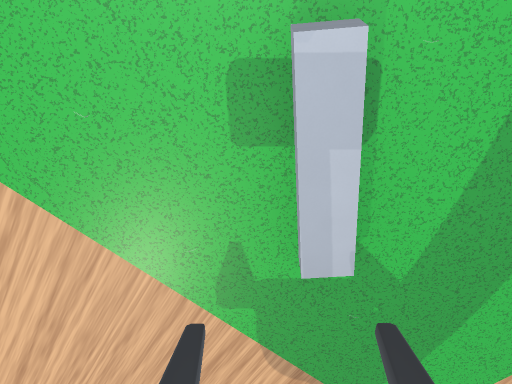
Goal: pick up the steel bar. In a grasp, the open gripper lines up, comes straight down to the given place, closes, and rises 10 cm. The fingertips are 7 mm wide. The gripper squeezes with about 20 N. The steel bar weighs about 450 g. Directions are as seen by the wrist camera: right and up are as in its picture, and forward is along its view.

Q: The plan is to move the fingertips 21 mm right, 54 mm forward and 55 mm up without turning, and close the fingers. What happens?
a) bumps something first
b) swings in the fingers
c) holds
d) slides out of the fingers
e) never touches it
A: c
